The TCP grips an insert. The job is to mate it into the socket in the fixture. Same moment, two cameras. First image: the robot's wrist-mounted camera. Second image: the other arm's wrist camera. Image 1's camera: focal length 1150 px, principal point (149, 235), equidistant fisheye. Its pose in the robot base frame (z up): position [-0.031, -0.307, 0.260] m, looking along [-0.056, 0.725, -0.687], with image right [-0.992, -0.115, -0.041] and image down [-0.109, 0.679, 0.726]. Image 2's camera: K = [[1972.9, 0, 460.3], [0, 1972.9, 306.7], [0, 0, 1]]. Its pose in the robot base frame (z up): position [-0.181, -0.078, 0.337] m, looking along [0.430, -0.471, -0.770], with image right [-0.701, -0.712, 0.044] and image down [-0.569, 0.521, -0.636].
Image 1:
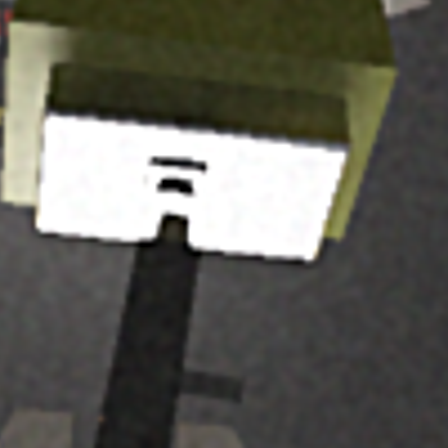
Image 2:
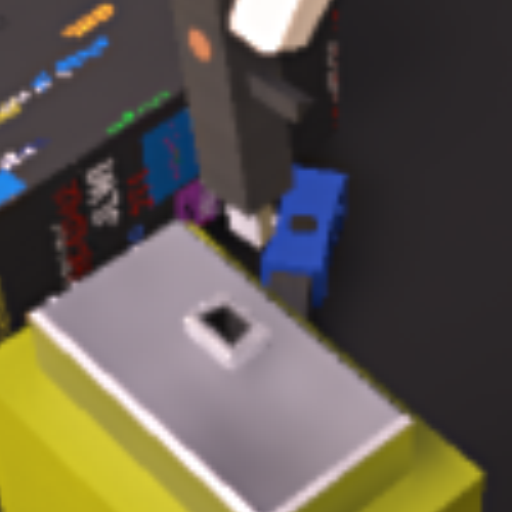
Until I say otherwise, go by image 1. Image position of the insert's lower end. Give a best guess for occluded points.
(175, 217)

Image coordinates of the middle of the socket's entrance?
(175, 185)

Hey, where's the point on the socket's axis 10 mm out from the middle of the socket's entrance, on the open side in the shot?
(174, 230)

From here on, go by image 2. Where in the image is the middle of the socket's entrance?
(227, 322)

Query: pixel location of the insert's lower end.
(255, 233)

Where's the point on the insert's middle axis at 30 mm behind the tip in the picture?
(229, 55)

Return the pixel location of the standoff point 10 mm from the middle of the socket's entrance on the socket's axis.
(223, 274)

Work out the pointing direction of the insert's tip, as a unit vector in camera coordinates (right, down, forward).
[0.03, 0.69, 0.72]

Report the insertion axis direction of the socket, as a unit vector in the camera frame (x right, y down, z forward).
[-0.04, 0.64, 0.77]

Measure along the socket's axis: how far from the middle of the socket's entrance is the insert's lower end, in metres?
0.0132 m

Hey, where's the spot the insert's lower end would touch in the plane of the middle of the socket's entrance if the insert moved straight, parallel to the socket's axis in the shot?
(258, 297)

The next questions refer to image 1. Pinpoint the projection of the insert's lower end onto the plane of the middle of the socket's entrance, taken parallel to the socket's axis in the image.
(177, 157)

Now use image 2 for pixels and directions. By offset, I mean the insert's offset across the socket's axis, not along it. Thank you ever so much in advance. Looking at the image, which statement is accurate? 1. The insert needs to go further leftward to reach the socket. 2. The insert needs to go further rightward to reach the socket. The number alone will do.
1

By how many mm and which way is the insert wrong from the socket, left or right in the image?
4.5 mm right

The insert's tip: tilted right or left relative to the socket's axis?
Right

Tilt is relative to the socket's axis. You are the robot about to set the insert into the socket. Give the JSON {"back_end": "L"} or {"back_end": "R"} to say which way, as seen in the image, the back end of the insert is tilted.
{"back_end": "L"}

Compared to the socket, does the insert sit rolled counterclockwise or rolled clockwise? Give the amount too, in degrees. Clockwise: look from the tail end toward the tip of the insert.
Can't tell exactly from this view: somewhere between 7 deg clockwise and 26 deg counterclockwise. I'd look again from closer, or from another side.

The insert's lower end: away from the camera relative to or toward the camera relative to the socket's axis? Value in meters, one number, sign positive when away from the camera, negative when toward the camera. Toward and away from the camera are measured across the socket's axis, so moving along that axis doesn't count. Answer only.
0.0041

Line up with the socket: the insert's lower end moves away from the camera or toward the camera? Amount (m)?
Toward, 0.0041 m

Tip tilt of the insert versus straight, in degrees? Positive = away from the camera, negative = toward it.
-5°

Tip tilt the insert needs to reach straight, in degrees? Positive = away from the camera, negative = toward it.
+5°

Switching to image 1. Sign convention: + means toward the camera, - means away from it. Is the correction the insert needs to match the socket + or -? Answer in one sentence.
The correction is -.
